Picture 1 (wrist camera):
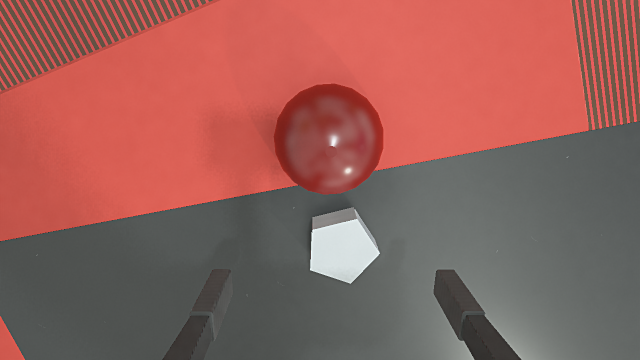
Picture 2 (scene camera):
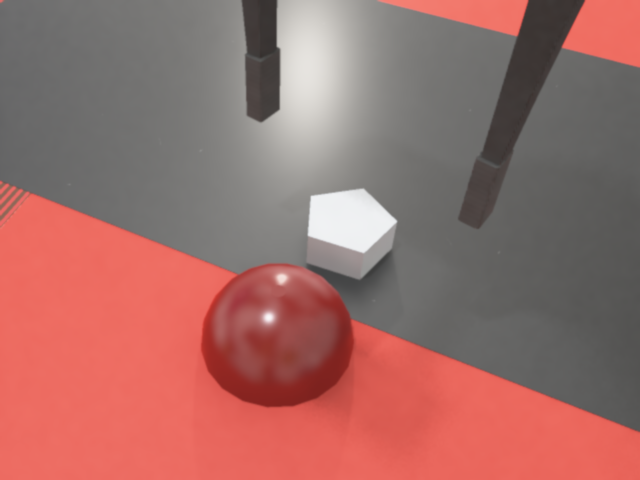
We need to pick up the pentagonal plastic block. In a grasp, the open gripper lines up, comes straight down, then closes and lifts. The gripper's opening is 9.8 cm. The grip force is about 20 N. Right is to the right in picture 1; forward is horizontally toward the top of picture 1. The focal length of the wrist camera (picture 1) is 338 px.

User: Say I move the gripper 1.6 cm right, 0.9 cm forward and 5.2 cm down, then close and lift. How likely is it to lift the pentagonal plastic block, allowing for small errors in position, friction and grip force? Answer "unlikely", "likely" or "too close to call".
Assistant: likely

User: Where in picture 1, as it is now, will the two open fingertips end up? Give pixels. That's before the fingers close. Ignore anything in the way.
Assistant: [276, 220] and [432, 220]

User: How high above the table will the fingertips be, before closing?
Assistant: 1.4 cm

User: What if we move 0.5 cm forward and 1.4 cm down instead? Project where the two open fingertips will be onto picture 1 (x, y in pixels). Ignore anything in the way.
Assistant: [237, 256] and [426, 256]

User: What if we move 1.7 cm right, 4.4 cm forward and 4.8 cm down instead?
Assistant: [274, 167] and [442, 168]

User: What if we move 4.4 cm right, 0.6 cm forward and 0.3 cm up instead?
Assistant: [324, 273] and [529, 273]

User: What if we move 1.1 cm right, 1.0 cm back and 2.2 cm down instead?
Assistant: [262, 274] and [438, 274]

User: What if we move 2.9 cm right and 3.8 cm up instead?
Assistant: [286, 339] and [543, 339]

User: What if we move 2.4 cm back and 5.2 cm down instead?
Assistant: [253, 266] and [403, 266]

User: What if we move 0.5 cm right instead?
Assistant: [242, 281] and [444, 281]
